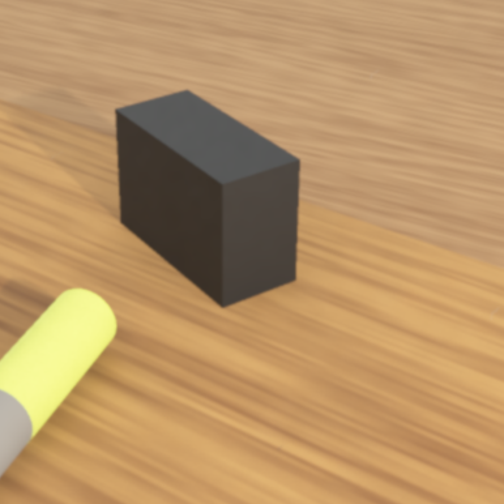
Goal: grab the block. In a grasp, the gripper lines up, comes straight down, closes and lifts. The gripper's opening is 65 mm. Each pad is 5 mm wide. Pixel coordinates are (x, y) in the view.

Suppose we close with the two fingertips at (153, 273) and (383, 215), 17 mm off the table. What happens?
It slips out as the fingers close.
